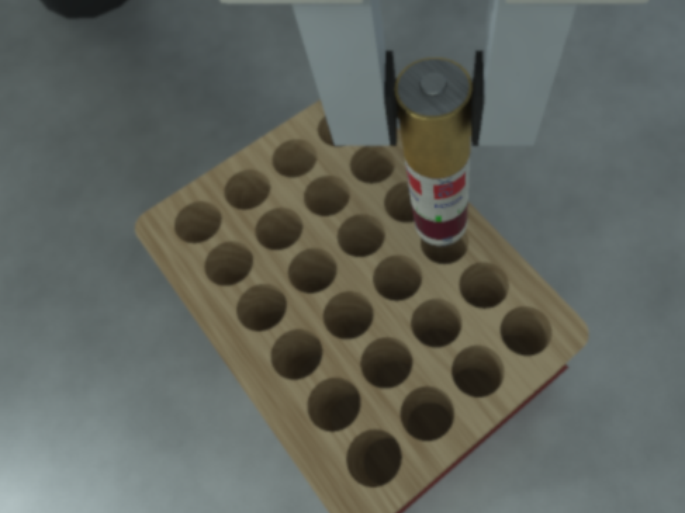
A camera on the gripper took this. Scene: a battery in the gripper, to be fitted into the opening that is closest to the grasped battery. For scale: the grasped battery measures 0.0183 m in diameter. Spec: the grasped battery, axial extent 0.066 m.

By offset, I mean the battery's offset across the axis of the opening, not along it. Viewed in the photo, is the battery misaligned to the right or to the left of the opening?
Left
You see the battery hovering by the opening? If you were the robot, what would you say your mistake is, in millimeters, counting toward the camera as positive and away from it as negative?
+3.4 mm
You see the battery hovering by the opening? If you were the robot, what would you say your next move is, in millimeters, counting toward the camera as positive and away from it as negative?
-3.4 mm
